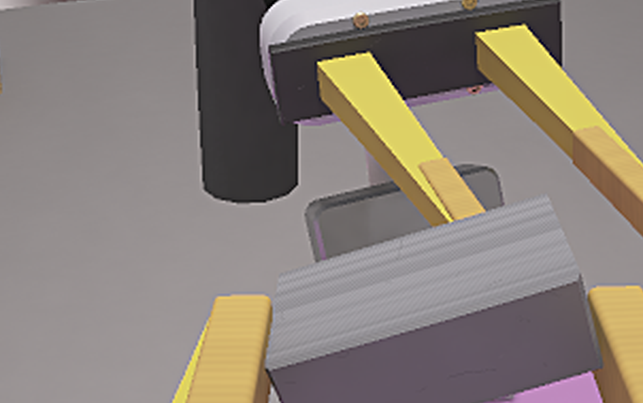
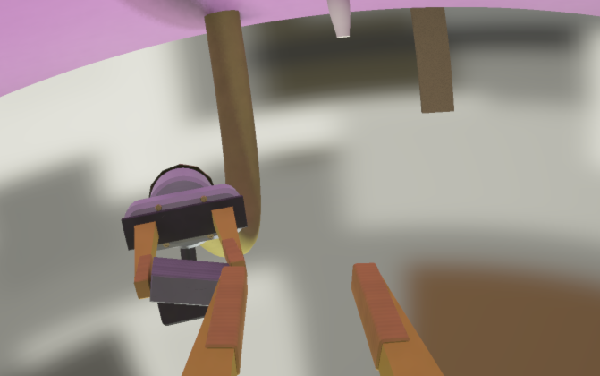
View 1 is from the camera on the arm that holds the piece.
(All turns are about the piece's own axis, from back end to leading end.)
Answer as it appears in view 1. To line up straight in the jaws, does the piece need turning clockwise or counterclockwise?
Clockwise
